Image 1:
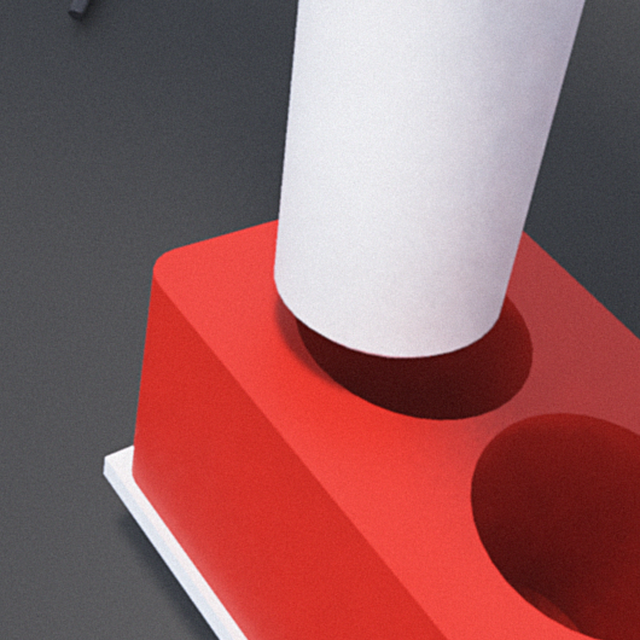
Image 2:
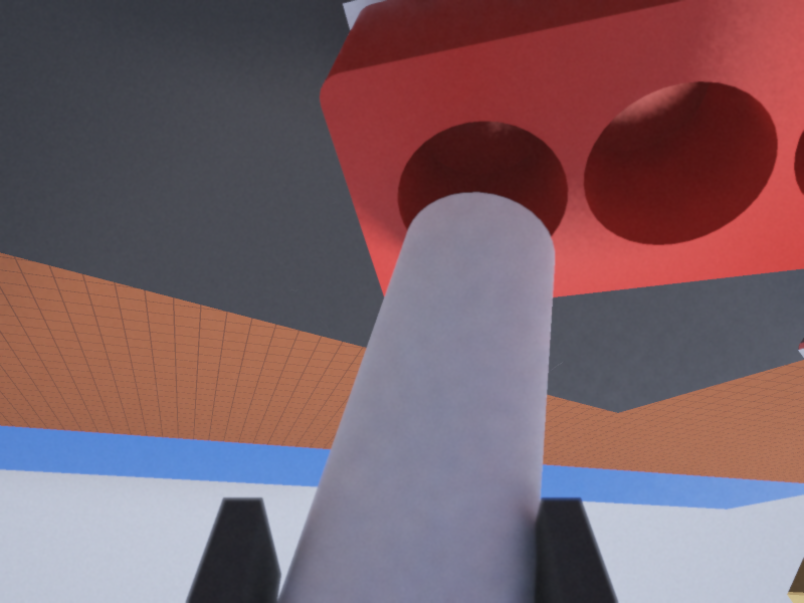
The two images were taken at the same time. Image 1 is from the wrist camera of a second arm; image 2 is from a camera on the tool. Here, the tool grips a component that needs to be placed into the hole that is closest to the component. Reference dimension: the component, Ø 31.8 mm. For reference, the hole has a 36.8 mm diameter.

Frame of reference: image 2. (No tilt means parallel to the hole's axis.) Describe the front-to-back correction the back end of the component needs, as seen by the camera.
Leaning toward the camera

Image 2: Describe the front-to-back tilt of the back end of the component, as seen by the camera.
Leaning away from the camera

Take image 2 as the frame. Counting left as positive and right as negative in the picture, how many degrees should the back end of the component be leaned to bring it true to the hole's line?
-7°

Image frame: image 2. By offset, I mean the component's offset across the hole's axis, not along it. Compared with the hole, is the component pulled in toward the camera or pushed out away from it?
Pushed out

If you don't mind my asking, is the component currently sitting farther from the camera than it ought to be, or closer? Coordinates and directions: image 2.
farther

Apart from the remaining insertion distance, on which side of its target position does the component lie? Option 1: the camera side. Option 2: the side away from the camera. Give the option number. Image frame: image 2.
2
